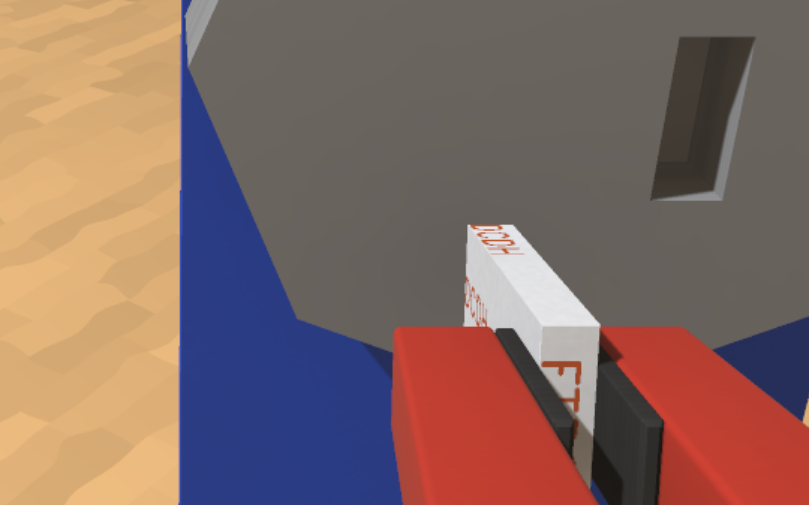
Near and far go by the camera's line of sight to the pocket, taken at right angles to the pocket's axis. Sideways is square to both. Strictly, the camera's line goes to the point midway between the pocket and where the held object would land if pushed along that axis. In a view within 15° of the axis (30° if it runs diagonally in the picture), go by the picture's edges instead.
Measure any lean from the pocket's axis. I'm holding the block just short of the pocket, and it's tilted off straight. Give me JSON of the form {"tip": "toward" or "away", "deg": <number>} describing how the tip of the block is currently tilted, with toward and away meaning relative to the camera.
{"tip": "away", "deg": 12.5}
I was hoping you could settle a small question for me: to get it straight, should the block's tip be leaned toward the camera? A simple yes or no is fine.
Yes
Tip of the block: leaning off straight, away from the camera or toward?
Away
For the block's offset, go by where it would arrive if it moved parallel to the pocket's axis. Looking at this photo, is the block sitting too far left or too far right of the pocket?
It's sitting too far left.
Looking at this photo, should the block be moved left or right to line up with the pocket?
It should be moved right.
